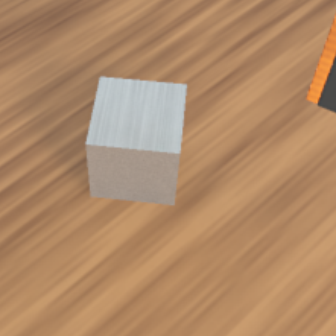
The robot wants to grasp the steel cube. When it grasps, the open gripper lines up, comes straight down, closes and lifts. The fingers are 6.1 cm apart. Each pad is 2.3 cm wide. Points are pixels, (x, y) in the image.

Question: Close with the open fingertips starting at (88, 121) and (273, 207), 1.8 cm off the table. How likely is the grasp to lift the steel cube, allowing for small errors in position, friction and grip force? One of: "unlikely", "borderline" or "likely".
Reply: borderline
